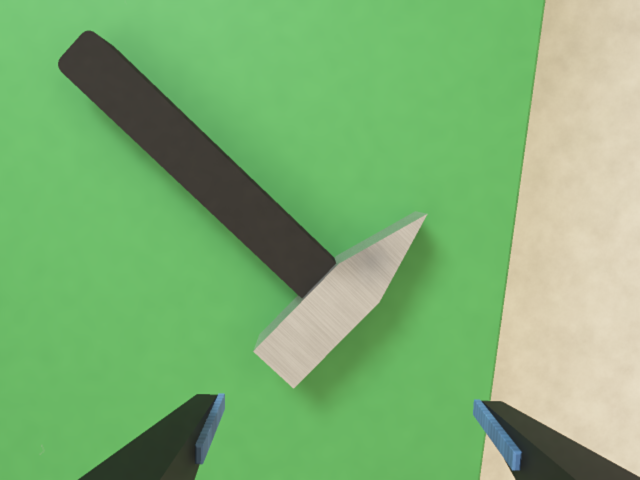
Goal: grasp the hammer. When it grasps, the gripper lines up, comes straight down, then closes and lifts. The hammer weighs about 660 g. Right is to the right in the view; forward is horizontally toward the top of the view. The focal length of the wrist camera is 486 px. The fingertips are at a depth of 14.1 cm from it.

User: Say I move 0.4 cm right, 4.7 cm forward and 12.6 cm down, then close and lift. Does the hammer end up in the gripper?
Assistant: No.
